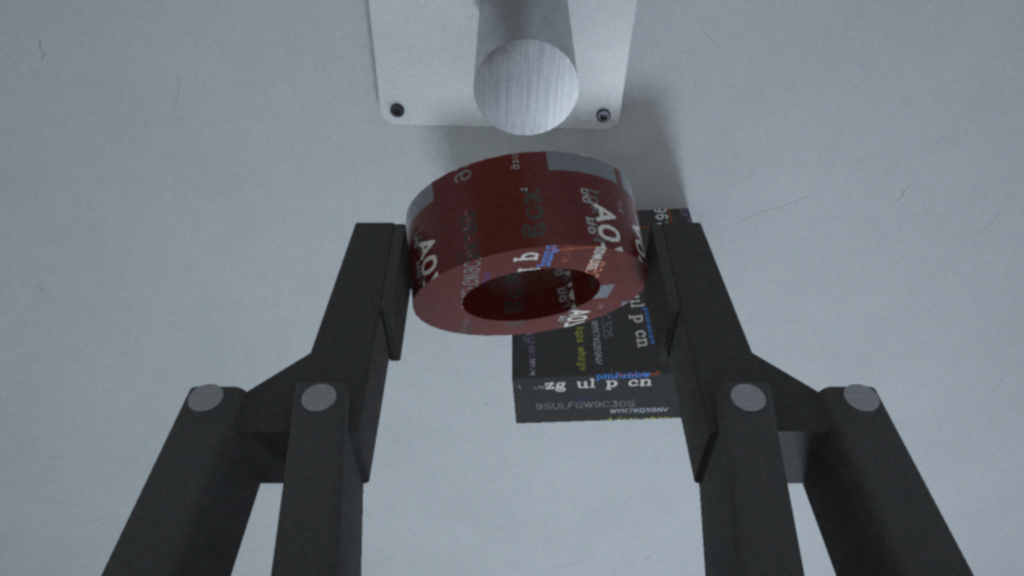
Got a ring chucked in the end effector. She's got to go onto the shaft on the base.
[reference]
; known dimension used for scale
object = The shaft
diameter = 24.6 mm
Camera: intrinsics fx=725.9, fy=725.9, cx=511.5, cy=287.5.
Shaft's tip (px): [525, 89]
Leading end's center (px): [519, 212]
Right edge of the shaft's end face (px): [578, 88]
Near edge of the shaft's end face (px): [525, 39]
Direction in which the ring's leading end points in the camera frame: [-0.13, -0.92, 0.37]
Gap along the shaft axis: 0.045 m
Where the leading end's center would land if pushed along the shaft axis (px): [517, 94]

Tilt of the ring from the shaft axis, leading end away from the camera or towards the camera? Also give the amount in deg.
Towards, 24°

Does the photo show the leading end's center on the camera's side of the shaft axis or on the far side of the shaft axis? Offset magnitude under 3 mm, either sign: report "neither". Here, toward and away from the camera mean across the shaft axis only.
neither

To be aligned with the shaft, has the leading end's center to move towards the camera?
Yes

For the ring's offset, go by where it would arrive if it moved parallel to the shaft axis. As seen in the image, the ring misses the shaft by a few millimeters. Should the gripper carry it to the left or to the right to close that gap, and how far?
To the right, 2 mm

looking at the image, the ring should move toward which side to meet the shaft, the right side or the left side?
the right side

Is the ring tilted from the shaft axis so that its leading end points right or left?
Left
